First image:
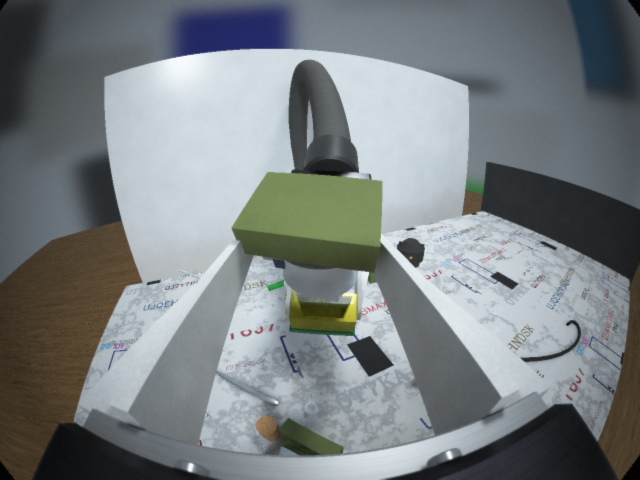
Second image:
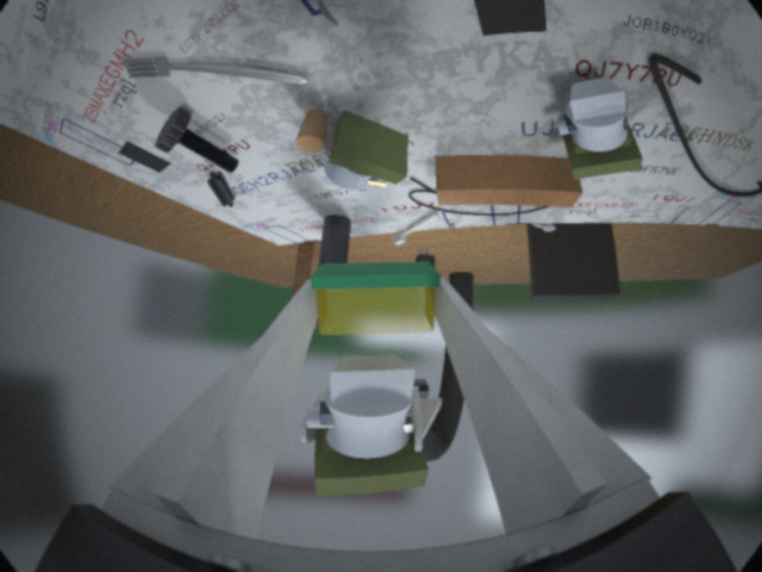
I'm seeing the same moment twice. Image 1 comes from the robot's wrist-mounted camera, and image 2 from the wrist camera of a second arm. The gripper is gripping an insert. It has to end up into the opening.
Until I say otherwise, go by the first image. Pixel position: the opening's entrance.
x=323, y=306
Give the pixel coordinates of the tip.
x=320, y=289
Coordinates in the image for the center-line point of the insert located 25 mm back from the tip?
x=318, y=267
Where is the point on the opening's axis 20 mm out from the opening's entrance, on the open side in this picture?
x=324, y=292
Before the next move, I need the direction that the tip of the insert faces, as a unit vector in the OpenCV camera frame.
[0.05, 0.68, 0.73]
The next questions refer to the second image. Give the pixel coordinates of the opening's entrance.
x=376, y=323
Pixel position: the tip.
x=371, y=362
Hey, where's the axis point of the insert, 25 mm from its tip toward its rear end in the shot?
x=369, y=405
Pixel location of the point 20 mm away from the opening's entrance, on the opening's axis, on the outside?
x=377, y=363
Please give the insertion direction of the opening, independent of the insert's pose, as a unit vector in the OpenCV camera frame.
[-0.02, -0.97, -0.23]
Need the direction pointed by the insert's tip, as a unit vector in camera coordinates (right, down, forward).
[0.05, -0.97, -0.23]
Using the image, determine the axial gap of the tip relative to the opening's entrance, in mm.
17.9 mm
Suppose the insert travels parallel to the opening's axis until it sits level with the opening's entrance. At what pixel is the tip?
x=370, y=326
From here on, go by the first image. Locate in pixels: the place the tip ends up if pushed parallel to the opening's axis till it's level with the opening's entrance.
x=320, y=301
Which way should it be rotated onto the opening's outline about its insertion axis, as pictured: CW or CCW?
CCW
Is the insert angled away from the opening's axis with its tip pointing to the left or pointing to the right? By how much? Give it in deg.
Right, 3.6°
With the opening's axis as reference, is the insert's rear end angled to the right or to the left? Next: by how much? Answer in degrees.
Left, 3.6°
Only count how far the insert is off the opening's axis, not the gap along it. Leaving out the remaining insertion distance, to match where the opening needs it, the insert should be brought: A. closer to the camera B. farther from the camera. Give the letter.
A
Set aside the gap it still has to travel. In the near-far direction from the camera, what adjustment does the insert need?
Move it nearer the camera.
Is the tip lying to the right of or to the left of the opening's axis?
Left
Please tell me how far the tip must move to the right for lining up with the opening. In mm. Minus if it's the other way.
+2.7
